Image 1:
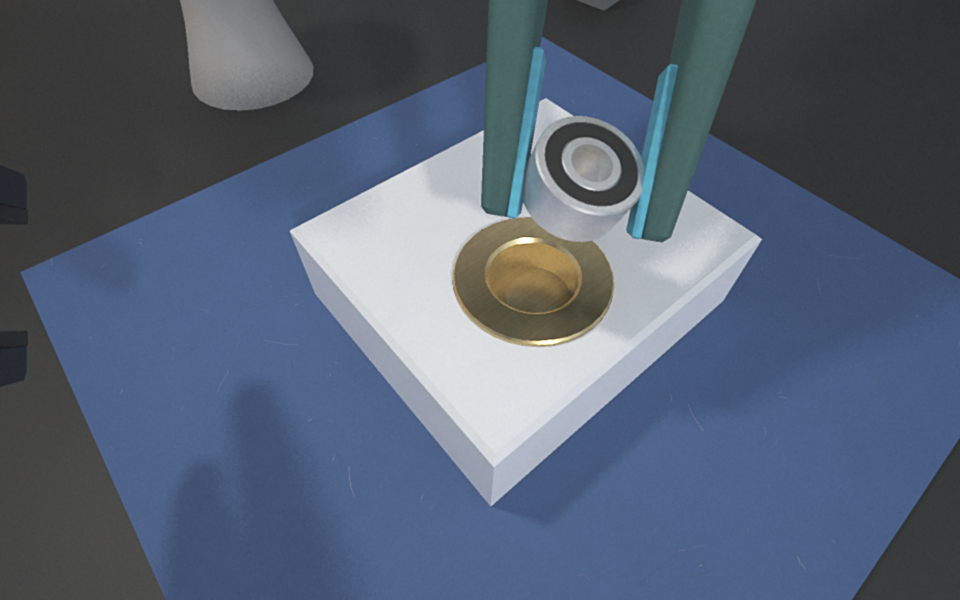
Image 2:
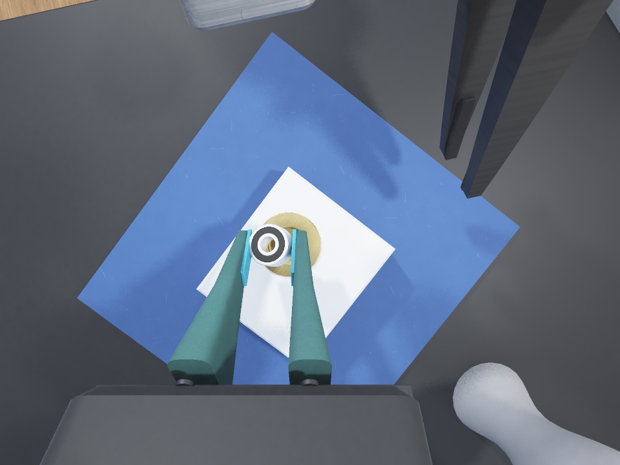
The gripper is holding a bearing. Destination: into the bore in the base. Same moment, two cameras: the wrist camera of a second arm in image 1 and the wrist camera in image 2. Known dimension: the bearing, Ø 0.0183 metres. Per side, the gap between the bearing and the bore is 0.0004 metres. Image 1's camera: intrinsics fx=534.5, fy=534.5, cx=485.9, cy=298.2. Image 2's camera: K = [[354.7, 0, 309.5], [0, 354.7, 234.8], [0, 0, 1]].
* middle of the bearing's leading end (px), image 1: x=571, y=193
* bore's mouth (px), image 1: x=533, y=273
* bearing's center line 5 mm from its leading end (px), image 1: x=582, y=177
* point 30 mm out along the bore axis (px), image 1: x=548, y=160
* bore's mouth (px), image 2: x=288, y=245
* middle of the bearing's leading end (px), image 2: x=274, y=246
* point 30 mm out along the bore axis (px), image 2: x=284, y=251
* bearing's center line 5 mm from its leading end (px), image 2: x=271, y=245
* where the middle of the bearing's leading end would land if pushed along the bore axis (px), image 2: x=279, y=242
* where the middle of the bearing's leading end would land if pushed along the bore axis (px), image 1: x=554, y=283
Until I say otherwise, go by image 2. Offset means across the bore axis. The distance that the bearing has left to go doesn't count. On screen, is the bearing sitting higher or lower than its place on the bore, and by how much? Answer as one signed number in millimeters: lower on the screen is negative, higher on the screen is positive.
+2 mm
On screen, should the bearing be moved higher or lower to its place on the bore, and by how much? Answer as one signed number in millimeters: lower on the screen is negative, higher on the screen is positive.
-2 mm
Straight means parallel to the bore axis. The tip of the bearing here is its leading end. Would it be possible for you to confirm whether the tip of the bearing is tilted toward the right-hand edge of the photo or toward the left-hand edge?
It is tilted toward the right-hand edge.
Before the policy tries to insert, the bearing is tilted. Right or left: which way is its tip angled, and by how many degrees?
Right, 14 degrees
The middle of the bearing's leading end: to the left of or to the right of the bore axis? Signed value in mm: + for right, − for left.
-5
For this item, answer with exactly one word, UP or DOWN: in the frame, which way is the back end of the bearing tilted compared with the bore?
UP
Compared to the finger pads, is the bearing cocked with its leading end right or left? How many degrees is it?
right, 14 deg
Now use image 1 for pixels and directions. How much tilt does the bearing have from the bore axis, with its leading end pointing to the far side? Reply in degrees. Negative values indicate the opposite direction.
12
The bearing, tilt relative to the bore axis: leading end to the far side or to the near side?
far side
